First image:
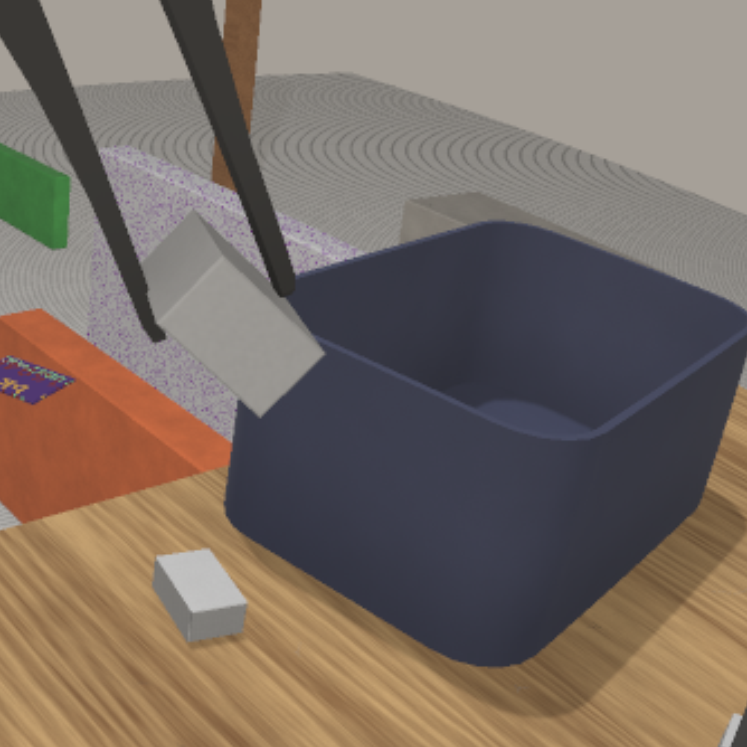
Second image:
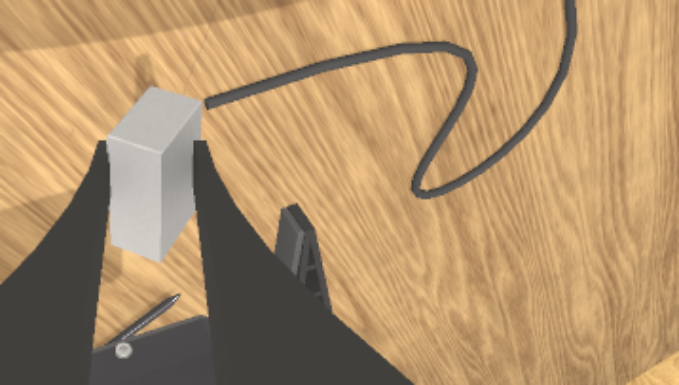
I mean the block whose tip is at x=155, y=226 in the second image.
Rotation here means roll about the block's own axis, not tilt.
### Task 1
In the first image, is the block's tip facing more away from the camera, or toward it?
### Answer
toward

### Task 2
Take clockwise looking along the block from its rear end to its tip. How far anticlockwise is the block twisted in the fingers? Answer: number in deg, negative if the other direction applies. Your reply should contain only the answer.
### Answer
-27

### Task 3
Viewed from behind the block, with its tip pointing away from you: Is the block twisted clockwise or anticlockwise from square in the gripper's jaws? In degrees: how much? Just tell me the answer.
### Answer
27° clockwise

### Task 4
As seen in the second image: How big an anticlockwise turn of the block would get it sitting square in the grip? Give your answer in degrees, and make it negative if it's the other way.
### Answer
+27

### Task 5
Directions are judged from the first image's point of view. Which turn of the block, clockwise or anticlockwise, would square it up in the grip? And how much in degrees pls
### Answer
27° clockwise
